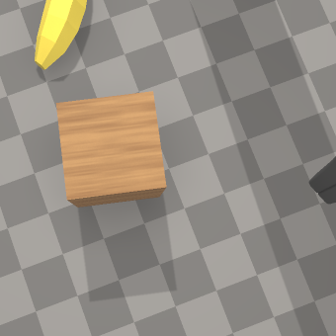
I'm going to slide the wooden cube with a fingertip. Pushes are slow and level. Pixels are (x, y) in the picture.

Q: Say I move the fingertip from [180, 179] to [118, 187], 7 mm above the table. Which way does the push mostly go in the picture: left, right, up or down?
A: left

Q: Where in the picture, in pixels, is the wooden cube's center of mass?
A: [112, 154]

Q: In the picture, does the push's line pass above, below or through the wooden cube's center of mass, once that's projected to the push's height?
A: Below it

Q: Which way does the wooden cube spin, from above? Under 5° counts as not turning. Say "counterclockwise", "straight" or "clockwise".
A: clockwise
